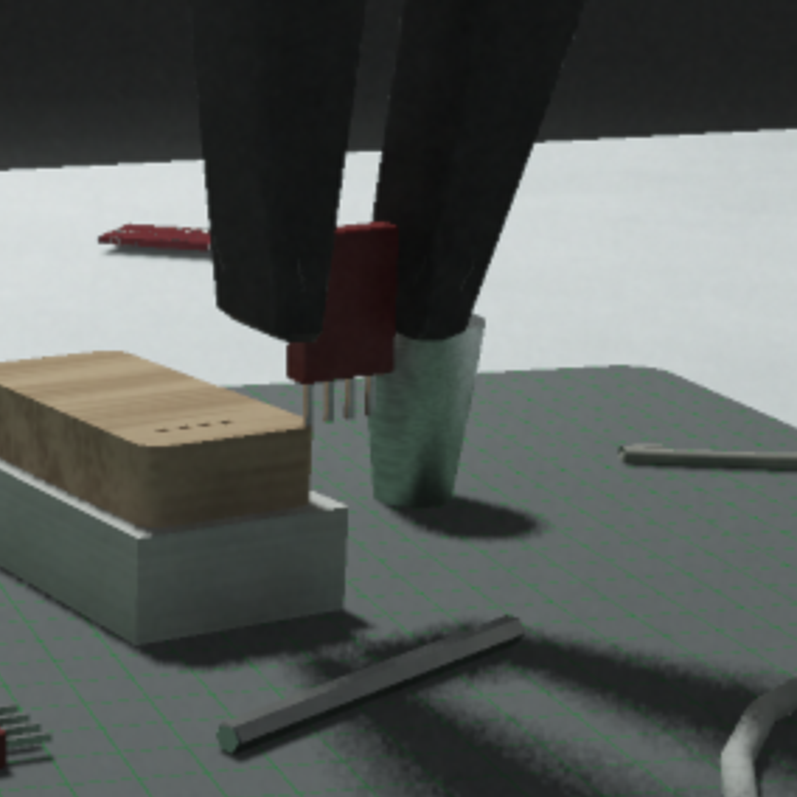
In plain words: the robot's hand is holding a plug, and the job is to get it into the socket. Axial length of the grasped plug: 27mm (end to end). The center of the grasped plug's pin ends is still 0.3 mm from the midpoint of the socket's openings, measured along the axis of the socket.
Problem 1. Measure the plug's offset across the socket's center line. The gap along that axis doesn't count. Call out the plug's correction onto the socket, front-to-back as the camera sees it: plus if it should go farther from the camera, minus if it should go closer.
-4.7 mm
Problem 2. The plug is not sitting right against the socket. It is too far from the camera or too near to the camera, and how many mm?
Too far from the camera, by 4.7 mm.
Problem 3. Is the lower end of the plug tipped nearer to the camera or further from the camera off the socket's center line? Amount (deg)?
1° further
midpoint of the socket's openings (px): (195, 426)
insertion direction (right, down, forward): [0.01, 0.95, 0.32]
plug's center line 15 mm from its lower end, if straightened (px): (343, 315)
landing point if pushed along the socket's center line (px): (338, 421)
